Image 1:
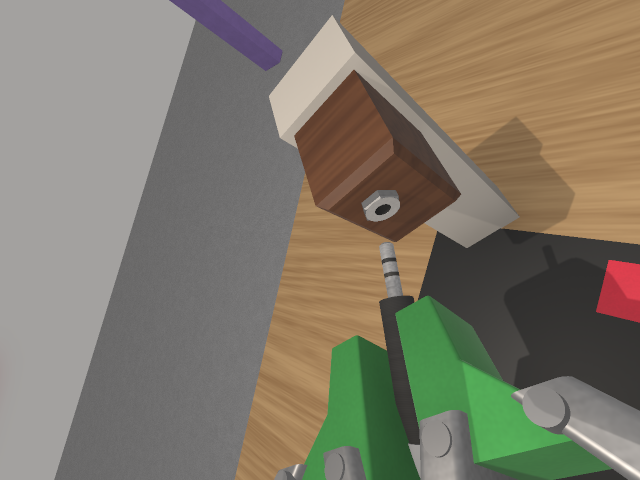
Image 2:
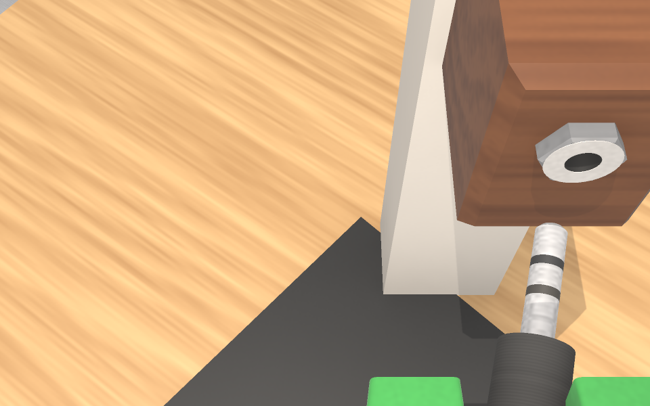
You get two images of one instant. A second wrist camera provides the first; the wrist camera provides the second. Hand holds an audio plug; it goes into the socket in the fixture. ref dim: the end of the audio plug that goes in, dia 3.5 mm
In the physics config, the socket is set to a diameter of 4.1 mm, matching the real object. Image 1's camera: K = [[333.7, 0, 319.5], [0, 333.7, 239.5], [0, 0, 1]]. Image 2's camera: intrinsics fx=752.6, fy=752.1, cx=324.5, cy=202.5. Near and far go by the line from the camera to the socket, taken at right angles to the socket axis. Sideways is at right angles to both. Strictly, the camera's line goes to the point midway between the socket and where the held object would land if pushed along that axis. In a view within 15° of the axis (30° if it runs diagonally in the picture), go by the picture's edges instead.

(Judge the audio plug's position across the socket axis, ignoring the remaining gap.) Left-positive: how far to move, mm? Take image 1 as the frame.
-2.7 mm

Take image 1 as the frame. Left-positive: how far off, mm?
2.7 mm

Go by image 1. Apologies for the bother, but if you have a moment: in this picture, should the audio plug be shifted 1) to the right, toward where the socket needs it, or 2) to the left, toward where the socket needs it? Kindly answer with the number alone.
1

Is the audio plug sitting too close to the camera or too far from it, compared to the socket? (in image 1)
Too far

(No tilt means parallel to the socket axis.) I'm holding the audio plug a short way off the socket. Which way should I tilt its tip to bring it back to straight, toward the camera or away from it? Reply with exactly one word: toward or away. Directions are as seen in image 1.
away

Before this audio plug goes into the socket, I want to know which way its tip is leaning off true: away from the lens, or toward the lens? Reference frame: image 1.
Toward the lens

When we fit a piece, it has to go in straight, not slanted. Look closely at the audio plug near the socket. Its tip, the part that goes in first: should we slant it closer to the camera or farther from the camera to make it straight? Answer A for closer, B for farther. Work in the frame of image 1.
B

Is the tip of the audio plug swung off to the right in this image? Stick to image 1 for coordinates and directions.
Yes.

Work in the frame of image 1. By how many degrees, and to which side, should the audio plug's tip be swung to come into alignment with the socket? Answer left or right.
12 degrees, left

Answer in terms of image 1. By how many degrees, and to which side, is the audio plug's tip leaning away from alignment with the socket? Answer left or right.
12 degrees, right
